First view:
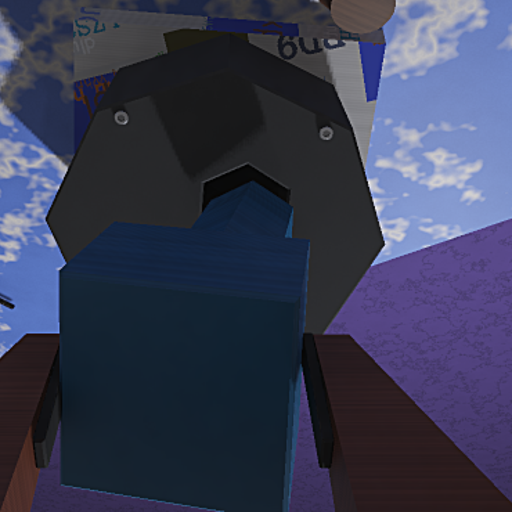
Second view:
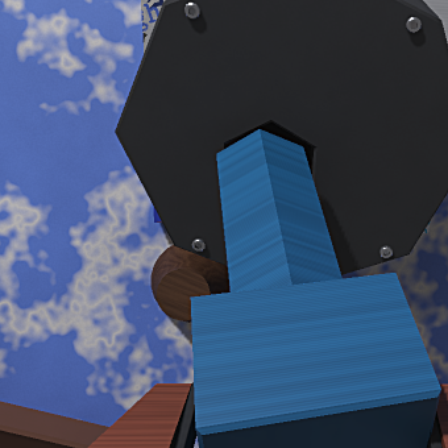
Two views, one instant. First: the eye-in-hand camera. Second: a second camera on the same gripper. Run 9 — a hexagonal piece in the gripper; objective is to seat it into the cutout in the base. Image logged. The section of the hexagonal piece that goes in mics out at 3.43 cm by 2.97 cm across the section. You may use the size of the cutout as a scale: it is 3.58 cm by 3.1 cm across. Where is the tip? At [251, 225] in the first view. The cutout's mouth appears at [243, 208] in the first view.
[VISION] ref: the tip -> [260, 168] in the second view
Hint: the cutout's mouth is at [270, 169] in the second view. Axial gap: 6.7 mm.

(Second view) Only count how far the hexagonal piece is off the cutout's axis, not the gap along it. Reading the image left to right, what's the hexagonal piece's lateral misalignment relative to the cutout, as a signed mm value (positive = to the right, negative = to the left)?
-3.3 mm
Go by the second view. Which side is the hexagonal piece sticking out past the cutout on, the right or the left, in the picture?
left
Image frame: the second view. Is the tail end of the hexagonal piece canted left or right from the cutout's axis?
right
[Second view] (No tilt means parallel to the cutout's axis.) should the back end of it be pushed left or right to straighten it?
left
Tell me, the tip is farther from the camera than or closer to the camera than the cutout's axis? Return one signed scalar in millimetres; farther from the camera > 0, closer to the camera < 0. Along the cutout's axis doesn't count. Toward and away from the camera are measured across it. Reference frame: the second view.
-2.7
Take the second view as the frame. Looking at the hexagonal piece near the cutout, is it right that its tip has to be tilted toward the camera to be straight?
No
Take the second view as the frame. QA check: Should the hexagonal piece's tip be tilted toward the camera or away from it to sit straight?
The tip should be tilted 10° away from the camera.
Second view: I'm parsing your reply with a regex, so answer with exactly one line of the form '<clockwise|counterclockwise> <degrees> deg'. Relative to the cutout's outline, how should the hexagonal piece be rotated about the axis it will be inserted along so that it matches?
clockwise 3 deg
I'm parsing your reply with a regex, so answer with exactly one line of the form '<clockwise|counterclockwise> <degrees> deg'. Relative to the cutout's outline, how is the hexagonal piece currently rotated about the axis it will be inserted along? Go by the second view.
counterclockwise 3 deg
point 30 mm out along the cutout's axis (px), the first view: [244, 251]
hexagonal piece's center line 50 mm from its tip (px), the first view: [228, 276]
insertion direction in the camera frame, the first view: [0.03, -0.37, 0.93]
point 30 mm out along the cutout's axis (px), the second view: [265, 207]
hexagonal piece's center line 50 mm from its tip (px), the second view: [279, 266]
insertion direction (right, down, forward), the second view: [-0.05, -0.44, 0.90]
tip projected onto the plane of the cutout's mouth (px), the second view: [261, 161]
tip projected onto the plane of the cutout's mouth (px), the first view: [251, 216]
